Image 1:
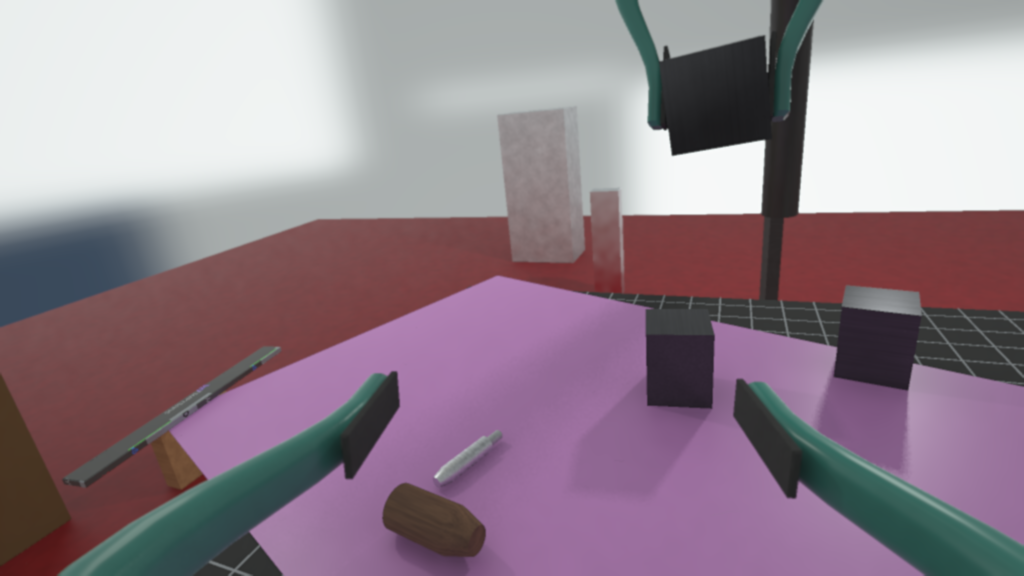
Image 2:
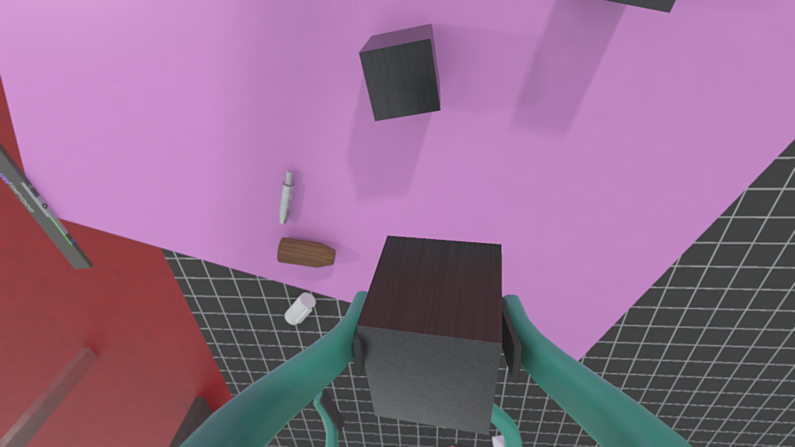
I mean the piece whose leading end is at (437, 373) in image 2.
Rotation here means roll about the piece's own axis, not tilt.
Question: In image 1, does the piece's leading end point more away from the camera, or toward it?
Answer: Toward
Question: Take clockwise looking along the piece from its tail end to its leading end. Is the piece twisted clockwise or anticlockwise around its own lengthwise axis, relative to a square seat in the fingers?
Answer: Clockwise
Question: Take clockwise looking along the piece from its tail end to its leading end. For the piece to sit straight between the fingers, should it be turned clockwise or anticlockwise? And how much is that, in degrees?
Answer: 7 degrees anticlockwise
